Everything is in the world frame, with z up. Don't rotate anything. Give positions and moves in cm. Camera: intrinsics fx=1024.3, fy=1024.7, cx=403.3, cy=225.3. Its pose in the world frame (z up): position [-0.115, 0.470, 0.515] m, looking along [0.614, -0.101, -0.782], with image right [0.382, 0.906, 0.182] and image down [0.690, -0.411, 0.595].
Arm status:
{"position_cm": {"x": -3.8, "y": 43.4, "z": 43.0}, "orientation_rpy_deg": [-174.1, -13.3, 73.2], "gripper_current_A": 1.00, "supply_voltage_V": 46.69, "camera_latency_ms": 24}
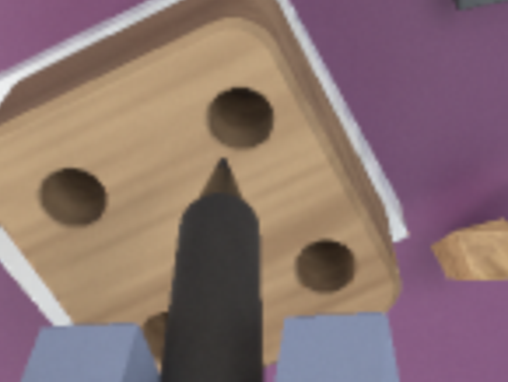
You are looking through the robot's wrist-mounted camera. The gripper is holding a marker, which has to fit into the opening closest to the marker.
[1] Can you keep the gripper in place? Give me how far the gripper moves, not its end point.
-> {"x": 0.0, "y": 0.0, "z": 0.0}
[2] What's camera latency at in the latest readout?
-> 24 ms
